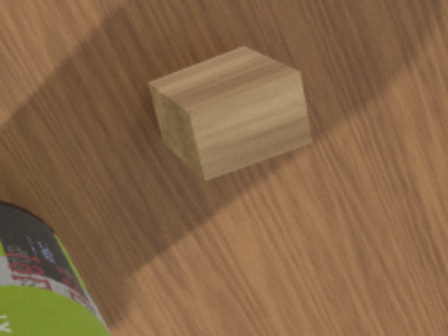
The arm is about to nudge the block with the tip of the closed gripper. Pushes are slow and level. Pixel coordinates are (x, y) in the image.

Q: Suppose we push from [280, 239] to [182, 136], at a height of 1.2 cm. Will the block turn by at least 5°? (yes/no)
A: yes
